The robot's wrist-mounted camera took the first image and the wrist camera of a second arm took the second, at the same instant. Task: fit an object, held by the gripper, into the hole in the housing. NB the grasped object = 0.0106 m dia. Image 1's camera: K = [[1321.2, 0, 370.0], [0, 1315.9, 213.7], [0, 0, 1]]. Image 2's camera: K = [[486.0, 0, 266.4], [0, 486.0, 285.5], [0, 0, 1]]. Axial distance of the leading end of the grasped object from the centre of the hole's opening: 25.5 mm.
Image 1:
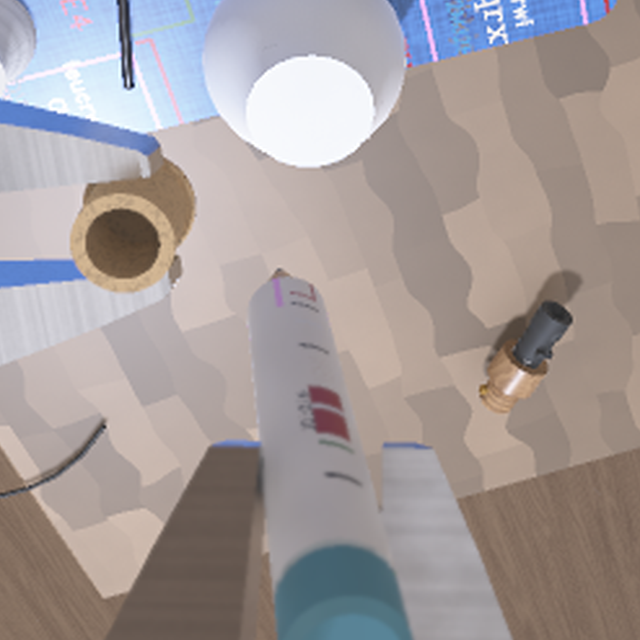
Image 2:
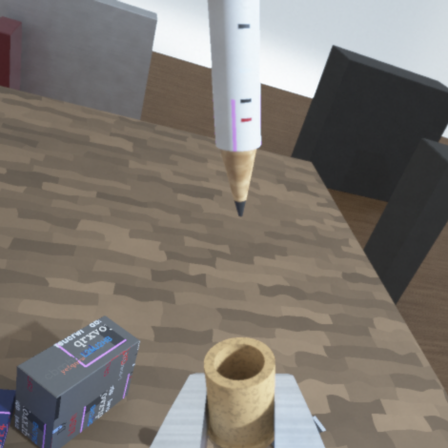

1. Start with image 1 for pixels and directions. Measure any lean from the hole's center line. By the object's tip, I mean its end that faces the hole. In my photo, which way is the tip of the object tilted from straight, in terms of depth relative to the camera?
Away from the camera

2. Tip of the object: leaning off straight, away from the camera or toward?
Away

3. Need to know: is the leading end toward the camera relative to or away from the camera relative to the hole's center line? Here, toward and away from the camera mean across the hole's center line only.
toward

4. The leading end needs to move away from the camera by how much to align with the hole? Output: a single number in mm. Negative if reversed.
10.7

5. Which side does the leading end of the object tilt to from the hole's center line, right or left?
left

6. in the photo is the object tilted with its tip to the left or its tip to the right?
left

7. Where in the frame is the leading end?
[279, 271]

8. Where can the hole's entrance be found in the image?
[122, 244]

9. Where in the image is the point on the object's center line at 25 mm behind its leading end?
[289, 331]

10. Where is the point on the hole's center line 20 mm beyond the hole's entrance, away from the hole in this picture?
[104, 283]

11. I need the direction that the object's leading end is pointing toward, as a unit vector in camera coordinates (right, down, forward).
[-0.12, -0.27, 0.96]

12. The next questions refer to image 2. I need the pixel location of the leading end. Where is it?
[240, 215]

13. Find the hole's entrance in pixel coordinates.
[239, 361]

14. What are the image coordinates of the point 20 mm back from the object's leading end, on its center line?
[237, 137]

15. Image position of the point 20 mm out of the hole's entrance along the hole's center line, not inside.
[236, 296]

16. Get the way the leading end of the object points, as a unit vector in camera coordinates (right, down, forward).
[0.00, 0.85, 0.53]

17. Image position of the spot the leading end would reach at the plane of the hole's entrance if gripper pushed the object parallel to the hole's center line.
[243, 294]

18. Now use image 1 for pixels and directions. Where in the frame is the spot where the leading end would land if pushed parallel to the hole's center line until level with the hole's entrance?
[282, 222]
